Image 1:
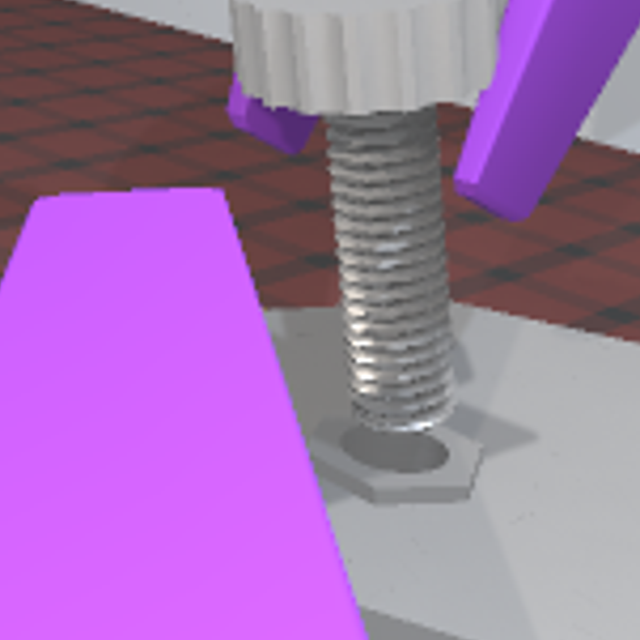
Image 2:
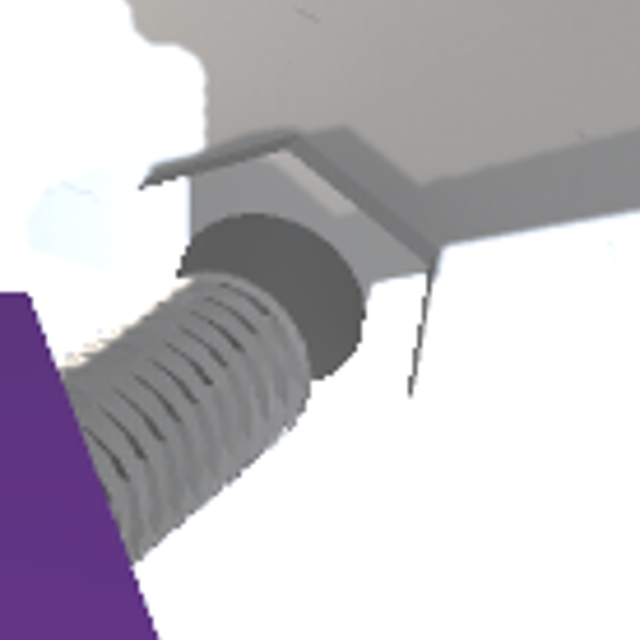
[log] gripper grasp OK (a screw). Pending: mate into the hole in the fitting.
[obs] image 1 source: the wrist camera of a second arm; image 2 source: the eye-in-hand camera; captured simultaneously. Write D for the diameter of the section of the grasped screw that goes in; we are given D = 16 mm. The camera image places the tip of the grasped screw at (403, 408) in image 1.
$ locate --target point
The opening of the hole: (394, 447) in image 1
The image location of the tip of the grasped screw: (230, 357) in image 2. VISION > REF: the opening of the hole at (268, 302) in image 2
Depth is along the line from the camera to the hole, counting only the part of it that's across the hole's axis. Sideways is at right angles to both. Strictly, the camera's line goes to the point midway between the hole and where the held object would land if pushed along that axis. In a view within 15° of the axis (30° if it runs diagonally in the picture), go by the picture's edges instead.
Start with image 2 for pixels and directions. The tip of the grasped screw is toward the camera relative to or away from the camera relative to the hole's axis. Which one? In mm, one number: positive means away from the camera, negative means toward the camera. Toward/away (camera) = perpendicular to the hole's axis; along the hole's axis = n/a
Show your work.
Image 2: tip at (230, 357), hole at (268, 302)
Image 1: tip at (403, 408), hole at (394, 447)
Let g be the gap along the axis, d the offset away from image 2's camera, and s the offset to the right in image 2
s ≈ -0.1 mm
In image 2 it looks 5.3 mm out along the axis: 0.6 g + 0.8 d = 5.3
In image 1 it looks 5.9 mm out along the axis: 0.9 g - 0.37 d + 0.22 s = 5.9
Solving: g = 7.1 mm, d = 1.3 mm
Final answer: 1.3
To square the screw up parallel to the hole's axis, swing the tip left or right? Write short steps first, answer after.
Tip at (230, 357)
10 mm back along its center line: (163, 409)
If it were straight, that would be at (185, 424)
The difference has a component of 26.8 px left
At about 12.98 px/mm, that's 26.8 / 12.98 = 2.1 mm
Its back end leans asin(2.1 / 10) = 12° that way, so its tip points right
Final answer: Left
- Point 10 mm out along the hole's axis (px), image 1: (401, 386)
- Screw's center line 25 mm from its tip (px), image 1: (391, 255)
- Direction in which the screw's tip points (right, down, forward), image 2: [0.61, -0.44, 0.66]
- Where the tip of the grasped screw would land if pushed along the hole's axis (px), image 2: (260, 312)
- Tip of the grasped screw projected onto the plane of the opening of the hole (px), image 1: (397, 451)
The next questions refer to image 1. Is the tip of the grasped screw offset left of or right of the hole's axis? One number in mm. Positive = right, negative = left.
0.6
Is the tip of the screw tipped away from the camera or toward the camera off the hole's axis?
Away
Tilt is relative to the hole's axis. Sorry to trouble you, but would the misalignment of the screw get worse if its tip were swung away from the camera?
Yes
